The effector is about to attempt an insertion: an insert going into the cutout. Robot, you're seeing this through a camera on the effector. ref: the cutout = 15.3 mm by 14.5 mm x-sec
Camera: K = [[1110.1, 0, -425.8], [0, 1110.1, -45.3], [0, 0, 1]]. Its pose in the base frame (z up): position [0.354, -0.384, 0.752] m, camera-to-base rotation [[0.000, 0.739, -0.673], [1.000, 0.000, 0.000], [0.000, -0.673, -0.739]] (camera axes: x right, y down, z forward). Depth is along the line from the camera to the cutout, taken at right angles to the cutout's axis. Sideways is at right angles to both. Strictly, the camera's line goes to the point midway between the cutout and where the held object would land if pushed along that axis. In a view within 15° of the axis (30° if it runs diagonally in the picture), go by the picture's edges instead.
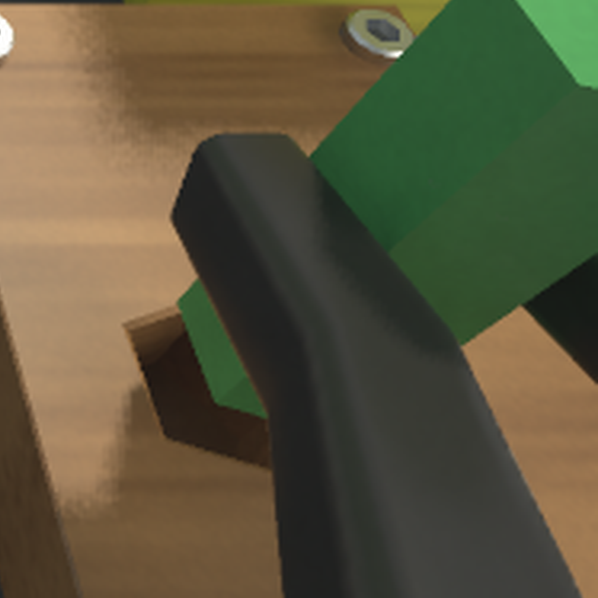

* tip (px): (266,350)
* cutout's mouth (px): (222,380)
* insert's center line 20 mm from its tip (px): (400,231)
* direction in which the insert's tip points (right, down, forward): [0.00, 0.67, 0.74]
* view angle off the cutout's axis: 35°
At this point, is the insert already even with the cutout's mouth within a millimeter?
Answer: no
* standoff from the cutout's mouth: 7.8 mm
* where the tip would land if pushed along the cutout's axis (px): (225,387)
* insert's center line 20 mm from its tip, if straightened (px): (399,231)
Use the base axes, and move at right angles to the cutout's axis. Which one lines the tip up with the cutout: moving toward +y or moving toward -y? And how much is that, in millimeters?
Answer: 0.0 mm
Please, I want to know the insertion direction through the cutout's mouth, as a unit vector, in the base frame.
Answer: [0.00, 0.00, -1.00]
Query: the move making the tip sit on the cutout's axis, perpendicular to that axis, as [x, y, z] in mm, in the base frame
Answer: [-0.6, 0.0, 0.0]
